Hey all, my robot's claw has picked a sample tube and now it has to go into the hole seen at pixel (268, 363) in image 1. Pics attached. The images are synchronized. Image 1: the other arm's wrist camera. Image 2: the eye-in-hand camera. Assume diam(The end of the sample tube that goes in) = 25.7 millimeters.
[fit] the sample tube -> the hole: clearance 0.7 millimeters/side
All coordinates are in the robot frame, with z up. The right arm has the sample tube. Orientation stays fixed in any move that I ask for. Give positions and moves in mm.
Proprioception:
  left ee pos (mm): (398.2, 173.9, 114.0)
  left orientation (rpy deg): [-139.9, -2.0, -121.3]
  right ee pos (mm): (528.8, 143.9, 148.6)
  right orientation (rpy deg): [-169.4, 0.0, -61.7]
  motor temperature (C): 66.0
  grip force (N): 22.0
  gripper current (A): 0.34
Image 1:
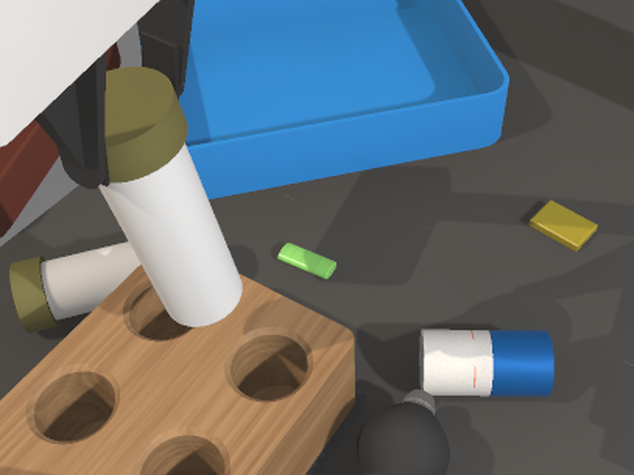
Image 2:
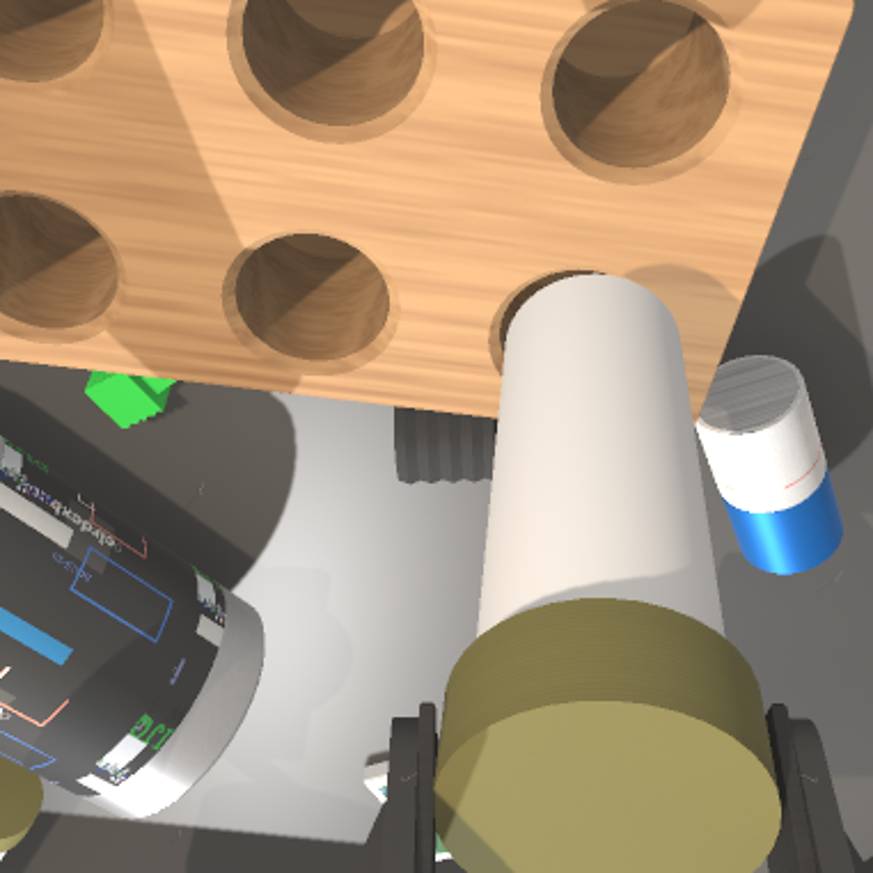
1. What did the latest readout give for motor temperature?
66.0 C
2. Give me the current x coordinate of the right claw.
528.8 mm
